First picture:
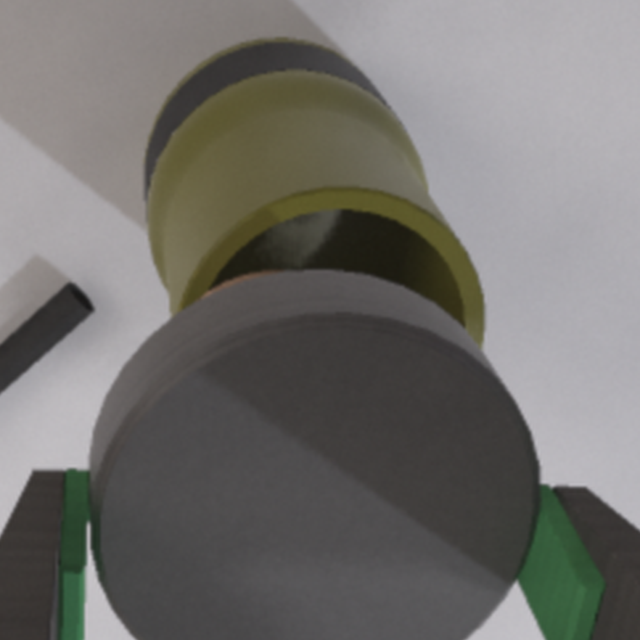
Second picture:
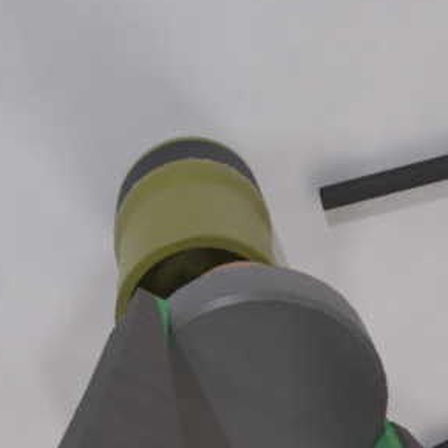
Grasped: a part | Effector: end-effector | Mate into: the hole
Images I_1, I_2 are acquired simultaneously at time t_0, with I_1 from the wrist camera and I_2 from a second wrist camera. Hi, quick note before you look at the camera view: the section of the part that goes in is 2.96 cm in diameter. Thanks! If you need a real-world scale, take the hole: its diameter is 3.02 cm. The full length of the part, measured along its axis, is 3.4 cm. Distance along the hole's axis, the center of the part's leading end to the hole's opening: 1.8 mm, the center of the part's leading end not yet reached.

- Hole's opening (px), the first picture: [328, 340]
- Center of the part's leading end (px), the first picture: [269, 377]
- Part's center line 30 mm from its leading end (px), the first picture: [308, 508]
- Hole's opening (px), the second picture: [202, 319]
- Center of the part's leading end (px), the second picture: [241, 322]
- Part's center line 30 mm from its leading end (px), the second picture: [254, 400]
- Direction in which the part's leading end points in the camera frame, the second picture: [0.05, -0.51, 0.86]
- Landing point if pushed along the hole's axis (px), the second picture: [240, 318]
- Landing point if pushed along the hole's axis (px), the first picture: [267, 371]
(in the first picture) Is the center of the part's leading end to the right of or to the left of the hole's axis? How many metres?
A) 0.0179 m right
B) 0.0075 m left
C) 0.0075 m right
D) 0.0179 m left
B
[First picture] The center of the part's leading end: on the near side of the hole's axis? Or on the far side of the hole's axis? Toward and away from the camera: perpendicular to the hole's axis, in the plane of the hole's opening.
Far side
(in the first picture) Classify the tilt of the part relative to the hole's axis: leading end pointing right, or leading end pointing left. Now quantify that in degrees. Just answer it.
Left, 1°
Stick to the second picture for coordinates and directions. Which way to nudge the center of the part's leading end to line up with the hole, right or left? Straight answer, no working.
Left
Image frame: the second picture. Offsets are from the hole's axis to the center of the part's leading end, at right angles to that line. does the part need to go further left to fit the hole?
yes
